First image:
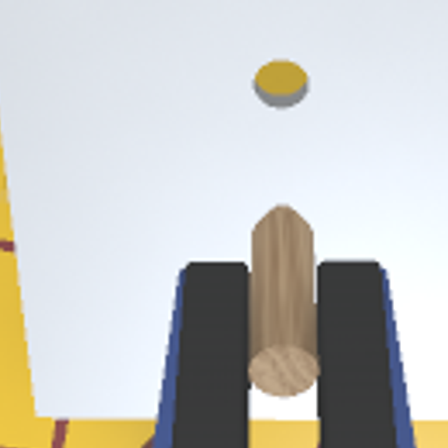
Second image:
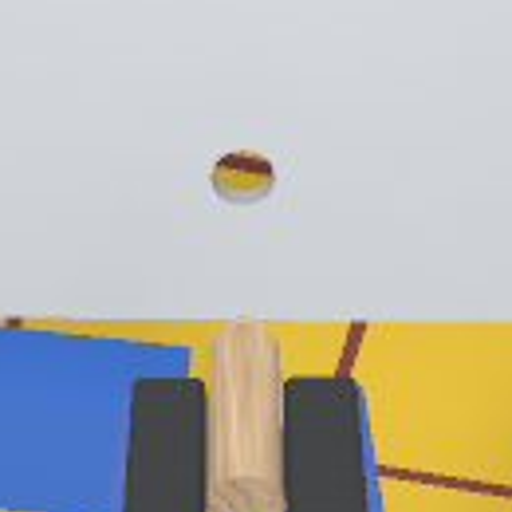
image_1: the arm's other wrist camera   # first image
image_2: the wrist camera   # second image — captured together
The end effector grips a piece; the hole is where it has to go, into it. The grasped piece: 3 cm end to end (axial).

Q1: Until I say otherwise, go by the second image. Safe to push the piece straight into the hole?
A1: Yes. It's lined up and straight, so slide it straight in.
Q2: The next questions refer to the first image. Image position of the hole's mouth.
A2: [281, 84]
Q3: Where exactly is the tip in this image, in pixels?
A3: [282, 215]
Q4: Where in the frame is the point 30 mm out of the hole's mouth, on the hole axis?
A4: [282, 205]
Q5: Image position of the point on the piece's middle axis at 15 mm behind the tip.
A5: [283, 288]
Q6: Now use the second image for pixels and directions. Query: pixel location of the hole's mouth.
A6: [243, 178]
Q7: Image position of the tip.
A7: [244, 327]
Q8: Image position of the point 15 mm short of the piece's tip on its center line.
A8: [244, 412]
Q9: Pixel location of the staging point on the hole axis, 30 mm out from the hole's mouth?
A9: [244, 317]
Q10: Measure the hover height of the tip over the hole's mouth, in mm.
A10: 32.1
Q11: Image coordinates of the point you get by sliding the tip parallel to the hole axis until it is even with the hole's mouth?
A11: [242, 178]
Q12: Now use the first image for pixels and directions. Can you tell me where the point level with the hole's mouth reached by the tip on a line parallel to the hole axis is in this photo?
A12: [281, 84]
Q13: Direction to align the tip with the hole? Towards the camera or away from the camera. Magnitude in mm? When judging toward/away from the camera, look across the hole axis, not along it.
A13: 0.0 mm
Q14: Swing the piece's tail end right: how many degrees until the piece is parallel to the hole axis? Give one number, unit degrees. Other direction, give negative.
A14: 0
